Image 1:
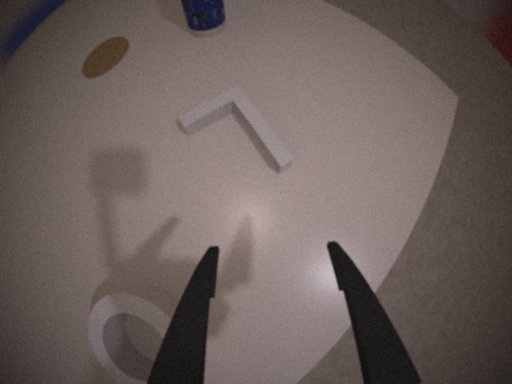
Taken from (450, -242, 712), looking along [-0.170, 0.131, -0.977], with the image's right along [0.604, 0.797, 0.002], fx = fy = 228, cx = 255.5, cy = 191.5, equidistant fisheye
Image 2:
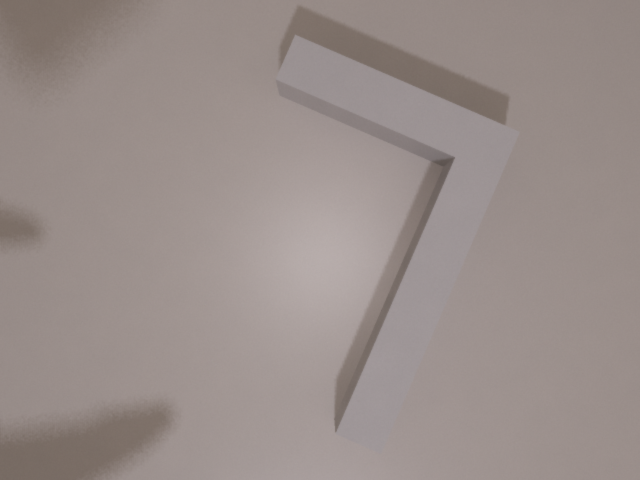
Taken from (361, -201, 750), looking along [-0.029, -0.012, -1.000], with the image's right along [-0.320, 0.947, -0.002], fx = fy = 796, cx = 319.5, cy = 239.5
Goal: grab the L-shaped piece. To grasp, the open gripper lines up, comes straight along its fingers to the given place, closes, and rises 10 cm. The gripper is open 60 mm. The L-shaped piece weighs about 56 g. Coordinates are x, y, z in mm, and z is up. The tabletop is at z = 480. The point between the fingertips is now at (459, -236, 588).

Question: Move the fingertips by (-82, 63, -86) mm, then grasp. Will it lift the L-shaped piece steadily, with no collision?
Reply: No.

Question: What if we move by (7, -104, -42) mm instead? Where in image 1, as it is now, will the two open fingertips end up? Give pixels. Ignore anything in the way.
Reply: (134, 321) and (204, 329)

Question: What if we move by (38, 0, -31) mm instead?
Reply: (260, 290) and (343, 283)

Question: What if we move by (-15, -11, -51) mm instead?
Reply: (206, 237) and (284, 236)

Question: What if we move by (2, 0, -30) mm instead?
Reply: (228, 249) and (315, 245)

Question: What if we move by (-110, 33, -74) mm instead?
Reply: (195, 133) and (256, 130)

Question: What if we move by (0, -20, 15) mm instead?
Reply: (182, 271) and (305, 269)

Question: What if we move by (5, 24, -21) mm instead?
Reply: (259, 230) and (347, 225)

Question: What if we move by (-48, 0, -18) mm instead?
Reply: (182, 187) and (272, 185)
